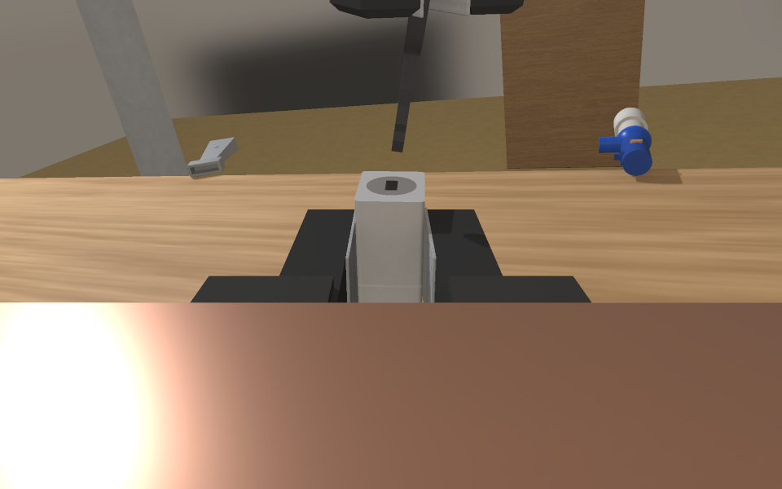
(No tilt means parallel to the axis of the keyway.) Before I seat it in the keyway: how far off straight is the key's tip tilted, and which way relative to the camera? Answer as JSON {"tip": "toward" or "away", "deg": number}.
{"tip": "toward", "deg": 2}
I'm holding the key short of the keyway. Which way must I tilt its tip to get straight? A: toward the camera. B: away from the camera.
B
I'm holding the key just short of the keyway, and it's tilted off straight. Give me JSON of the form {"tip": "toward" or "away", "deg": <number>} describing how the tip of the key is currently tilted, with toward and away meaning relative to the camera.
{"tip": "toward", "deg": 2}
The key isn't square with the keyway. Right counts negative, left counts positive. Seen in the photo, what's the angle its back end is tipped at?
-8°
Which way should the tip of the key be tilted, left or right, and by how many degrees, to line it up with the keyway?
Right, 8 degrees
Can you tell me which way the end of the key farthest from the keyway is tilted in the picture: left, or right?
Right
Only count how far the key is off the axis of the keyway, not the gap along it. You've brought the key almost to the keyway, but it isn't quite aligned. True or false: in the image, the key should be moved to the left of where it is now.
True
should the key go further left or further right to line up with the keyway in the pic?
further left
